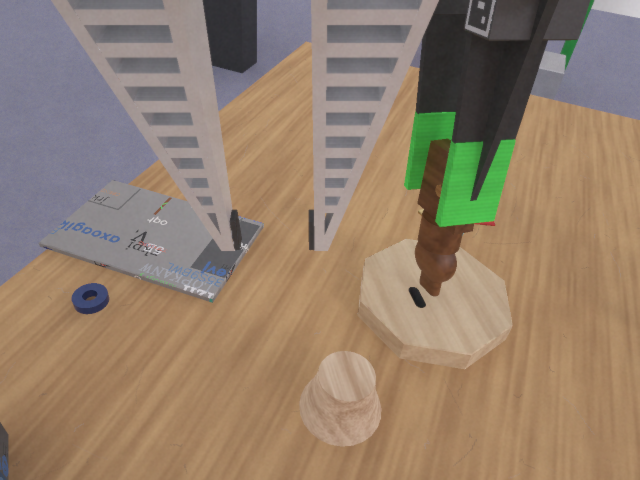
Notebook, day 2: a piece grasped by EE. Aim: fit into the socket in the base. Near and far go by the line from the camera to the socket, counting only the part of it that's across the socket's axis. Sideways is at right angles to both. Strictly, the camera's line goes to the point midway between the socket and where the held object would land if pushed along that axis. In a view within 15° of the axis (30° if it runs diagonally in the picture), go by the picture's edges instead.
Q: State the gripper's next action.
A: Tilt the piece's rear end 5 deg right and 7 deg closer to the camera, pivoting on its bottom. Twist it 8 deg clockwise, as seen from its rear end. Shift the piece 4.4 mm left and 3.8 mm closer to the camera. Then push it straight in.
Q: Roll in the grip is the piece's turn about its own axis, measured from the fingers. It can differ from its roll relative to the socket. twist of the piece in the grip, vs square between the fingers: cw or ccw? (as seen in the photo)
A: ccw
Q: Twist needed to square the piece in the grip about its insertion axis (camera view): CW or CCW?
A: CW
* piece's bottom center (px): (429, 288)
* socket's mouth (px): (417, 297)
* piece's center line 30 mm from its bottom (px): (438, 240)
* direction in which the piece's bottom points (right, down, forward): [-0.05, 0.84, 0.54]
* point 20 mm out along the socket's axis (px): (425, 270)
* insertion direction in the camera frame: [-0.08, 0.75, 0.66]
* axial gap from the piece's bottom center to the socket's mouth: 5.3 mm
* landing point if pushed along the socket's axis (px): (426, 295)
